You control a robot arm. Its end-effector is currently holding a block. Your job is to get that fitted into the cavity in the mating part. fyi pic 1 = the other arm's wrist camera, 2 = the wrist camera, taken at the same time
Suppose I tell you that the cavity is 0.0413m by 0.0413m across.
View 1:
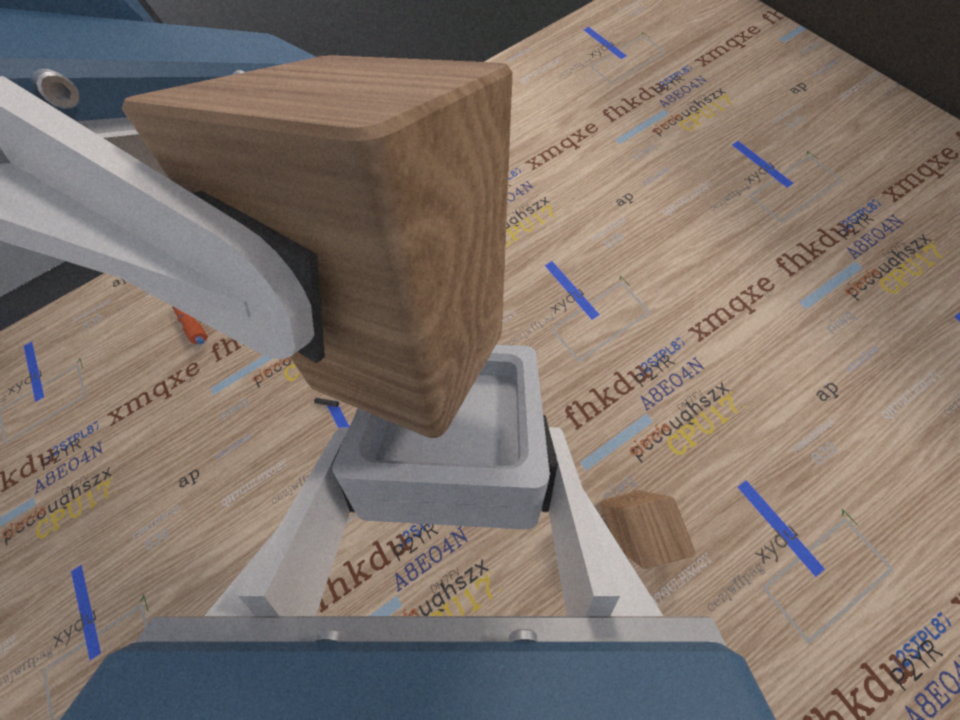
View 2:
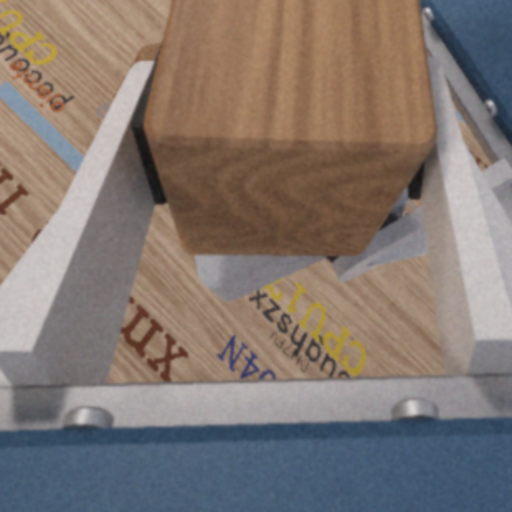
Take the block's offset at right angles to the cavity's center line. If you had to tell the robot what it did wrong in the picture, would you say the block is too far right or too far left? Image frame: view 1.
I'd say it's too far left.
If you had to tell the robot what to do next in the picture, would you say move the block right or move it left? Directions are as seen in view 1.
I'd say move it right.
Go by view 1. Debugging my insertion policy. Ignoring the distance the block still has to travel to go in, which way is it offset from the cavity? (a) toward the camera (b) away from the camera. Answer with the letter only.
b
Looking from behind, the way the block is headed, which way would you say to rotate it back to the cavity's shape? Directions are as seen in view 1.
Counterclockwise.
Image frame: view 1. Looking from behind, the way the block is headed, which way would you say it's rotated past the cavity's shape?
Clockwise.
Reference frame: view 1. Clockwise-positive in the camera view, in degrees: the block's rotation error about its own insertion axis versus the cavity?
21°
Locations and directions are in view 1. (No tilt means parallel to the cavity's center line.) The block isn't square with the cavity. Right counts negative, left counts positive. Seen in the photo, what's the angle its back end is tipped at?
2°
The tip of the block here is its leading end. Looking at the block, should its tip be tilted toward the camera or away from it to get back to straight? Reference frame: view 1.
toward
